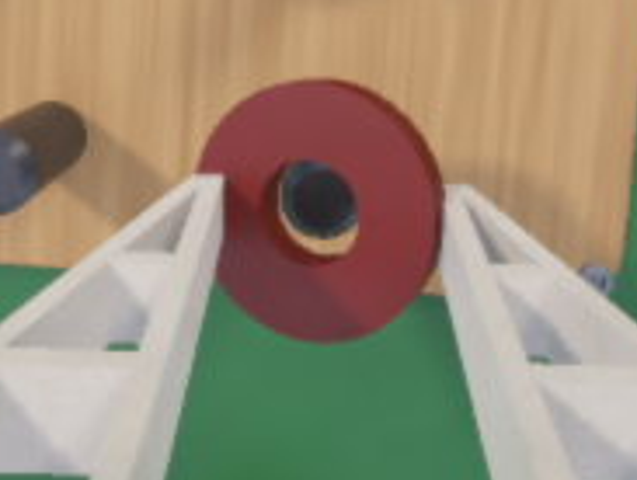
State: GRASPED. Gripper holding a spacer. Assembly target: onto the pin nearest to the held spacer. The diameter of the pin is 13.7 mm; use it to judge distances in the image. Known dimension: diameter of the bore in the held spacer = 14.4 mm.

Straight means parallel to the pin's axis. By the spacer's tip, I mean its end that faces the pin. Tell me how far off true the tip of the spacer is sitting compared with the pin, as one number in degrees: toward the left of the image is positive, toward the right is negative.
-22°
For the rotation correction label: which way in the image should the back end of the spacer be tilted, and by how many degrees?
Right, 22°
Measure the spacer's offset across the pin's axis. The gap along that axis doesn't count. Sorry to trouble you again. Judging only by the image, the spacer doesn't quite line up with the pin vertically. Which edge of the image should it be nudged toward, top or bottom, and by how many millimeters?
Bottom, 3.2 mm
